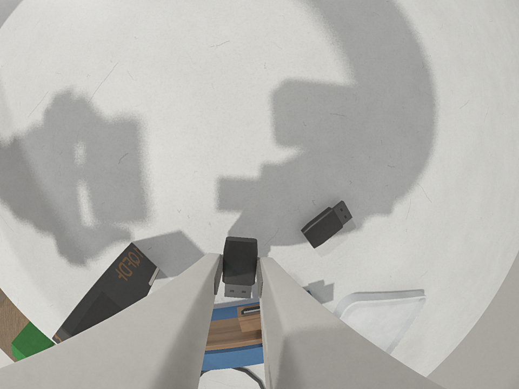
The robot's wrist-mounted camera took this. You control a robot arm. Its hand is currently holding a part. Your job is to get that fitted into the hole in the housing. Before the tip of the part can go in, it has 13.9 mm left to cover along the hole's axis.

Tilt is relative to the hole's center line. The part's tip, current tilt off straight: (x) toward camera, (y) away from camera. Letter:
x
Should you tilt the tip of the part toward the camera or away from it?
away
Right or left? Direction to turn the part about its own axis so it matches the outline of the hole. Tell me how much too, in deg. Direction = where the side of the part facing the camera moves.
Right, 5°
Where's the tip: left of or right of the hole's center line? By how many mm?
Left, 6.8 mm
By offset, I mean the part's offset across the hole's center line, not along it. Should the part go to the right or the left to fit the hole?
It should go to the right.
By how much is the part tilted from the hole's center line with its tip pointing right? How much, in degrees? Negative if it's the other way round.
-14
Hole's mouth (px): (253, 309)
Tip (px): (237, 295)
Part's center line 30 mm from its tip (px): (241, 244)
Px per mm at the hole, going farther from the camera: 1.1
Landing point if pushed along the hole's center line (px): (242, 313)
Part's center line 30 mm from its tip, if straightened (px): (226, 248)
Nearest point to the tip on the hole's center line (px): (249, 291)
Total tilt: 15°
